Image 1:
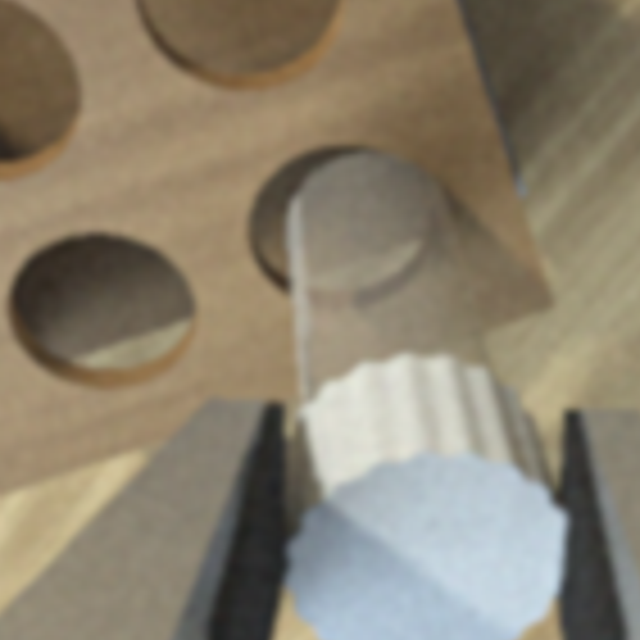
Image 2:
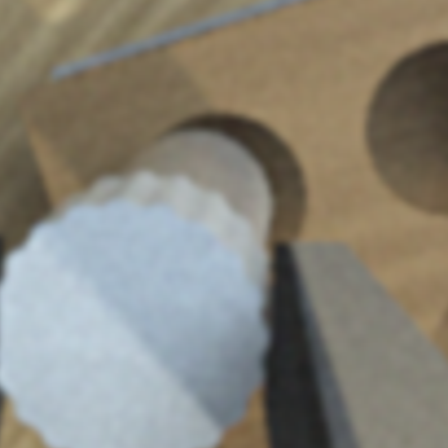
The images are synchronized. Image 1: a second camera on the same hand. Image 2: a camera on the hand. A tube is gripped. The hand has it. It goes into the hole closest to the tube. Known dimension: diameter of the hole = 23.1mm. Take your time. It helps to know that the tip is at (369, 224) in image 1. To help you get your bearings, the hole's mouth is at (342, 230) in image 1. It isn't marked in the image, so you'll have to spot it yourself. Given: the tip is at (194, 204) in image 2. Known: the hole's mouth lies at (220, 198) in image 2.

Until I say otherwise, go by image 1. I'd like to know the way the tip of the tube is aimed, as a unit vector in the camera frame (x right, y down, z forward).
[-0.14, -0.58, 0.80]
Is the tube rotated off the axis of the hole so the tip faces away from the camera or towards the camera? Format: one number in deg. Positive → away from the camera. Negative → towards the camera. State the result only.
+1
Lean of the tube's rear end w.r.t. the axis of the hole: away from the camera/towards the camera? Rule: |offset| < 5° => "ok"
ok
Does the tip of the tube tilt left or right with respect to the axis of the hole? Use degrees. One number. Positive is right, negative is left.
0
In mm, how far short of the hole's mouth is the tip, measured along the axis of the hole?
0 mm
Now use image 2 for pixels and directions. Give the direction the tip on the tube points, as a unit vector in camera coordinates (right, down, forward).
[0.10, -0.23, 0.97]
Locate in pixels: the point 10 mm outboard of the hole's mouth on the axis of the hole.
(214, 211)
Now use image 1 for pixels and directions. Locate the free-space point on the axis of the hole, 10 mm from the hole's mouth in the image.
(348, 271)
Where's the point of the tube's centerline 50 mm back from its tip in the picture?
(412, 468)
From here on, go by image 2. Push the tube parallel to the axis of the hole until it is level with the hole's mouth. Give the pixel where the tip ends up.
(195, 204)
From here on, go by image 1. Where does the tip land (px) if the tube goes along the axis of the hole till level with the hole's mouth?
(369, 222)
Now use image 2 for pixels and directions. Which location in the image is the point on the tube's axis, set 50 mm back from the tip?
(146, 298)
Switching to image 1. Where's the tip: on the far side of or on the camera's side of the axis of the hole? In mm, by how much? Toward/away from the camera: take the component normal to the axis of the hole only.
0 mm
